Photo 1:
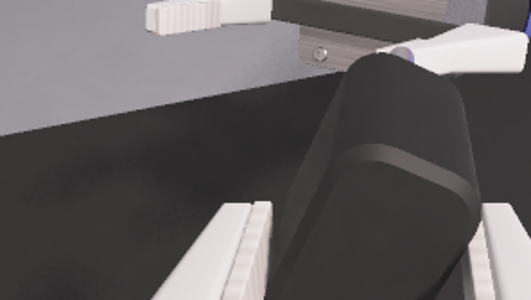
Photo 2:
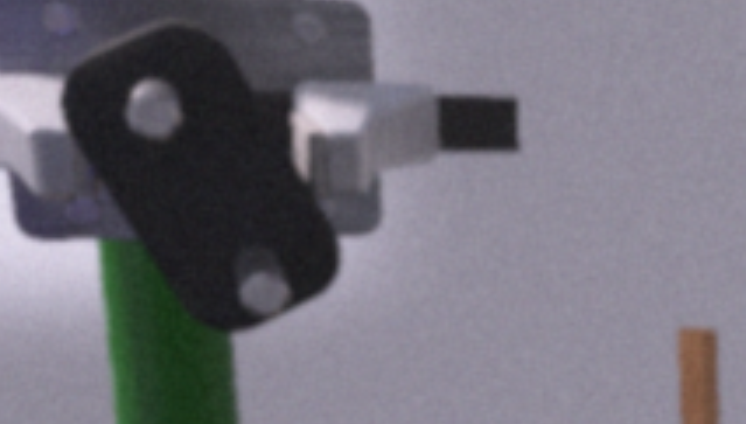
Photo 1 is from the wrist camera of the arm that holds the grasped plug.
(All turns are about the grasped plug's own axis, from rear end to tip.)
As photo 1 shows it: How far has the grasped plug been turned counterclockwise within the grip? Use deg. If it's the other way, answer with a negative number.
-26

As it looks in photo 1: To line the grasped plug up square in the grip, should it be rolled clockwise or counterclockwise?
Counterclockwise

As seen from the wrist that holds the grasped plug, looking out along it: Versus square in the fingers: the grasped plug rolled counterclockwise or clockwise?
Clockwise

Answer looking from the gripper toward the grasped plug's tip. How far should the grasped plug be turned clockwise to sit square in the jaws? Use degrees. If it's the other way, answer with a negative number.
-26
